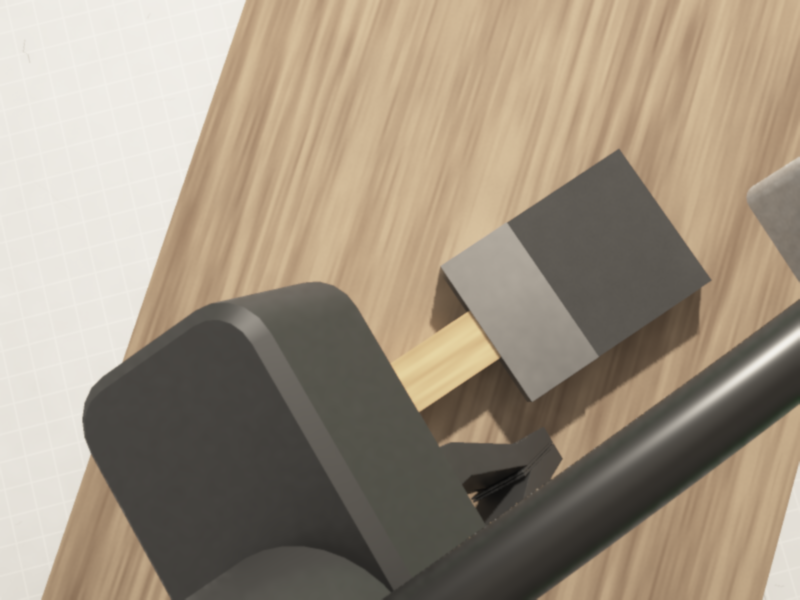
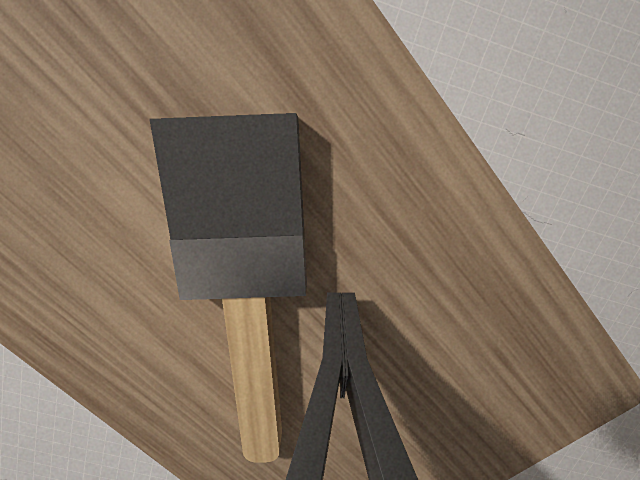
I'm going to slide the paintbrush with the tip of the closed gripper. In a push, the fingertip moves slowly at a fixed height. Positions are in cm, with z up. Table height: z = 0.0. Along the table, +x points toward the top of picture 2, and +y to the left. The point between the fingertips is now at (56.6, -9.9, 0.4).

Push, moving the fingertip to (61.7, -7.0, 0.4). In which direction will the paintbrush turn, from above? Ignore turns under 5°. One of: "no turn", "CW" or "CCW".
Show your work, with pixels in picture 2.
The push goes from (339, 305) to (270, 191).
In picture 2, it goes mostly up.
The center of mass is at (244, 276).
The push's line passes right of the center of mass.
Pushing up, right of the center of mass, turns it counterclockwise.
Answer: CCW
